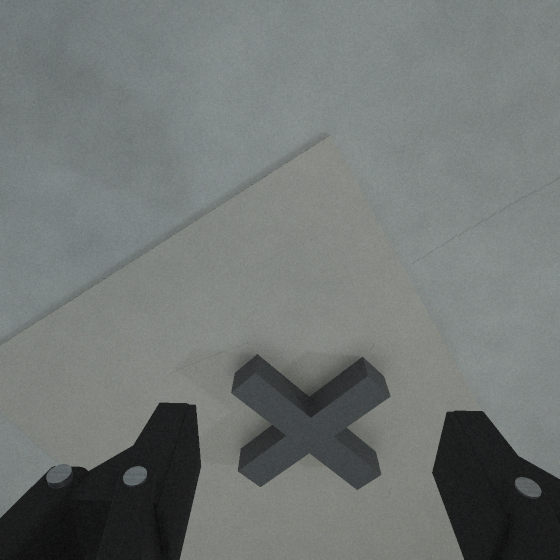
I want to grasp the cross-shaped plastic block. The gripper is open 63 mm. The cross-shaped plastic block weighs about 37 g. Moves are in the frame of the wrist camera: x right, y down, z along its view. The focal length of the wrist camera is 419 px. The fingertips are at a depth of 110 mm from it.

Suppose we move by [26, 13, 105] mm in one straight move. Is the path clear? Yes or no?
No
